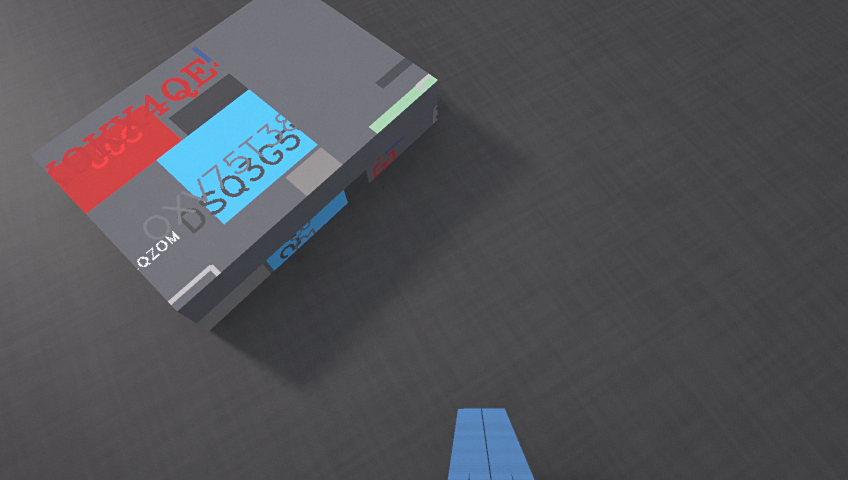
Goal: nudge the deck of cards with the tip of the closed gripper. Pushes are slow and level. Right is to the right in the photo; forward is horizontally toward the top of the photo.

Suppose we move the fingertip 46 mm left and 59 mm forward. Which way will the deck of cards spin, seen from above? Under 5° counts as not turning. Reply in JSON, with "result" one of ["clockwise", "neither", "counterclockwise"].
{"result": "neither"}

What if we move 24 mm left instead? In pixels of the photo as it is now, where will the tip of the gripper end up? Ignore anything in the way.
(356, 416)

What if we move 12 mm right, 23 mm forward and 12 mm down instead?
(520, 316)

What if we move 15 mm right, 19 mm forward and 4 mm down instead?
(544, 326)

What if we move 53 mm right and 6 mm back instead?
(760, 451)
